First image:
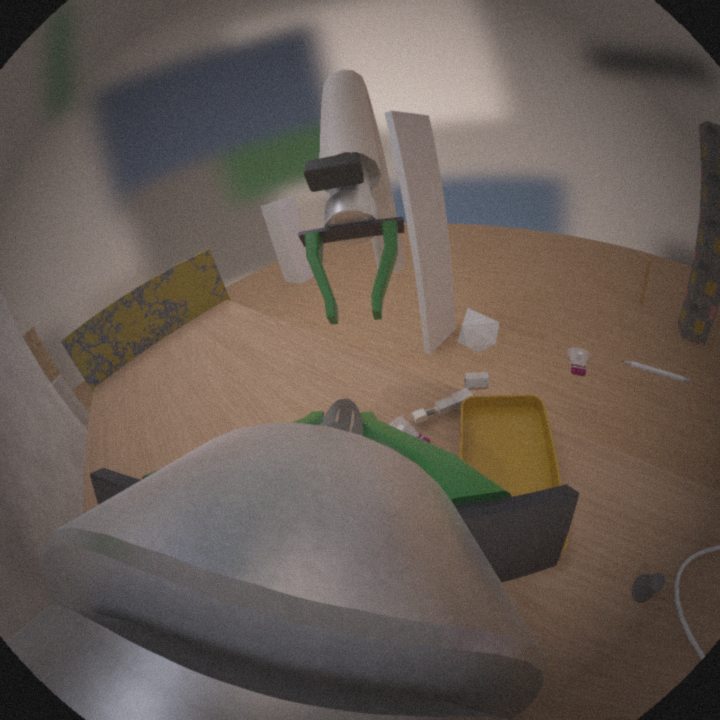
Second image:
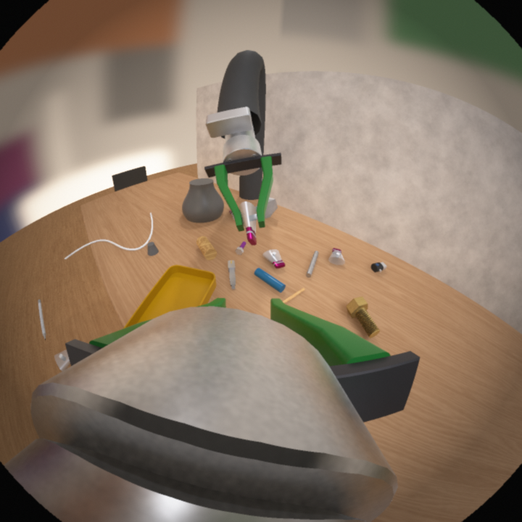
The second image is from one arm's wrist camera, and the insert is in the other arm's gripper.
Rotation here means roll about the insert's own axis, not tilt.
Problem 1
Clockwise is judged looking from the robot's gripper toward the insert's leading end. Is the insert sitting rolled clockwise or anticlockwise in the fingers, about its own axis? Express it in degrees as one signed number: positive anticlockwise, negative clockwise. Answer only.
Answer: -8
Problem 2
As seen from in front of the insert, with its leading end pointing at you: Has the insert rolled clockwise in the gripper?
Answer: No
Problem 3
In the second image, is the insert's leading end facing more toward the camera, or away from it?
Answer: Toward
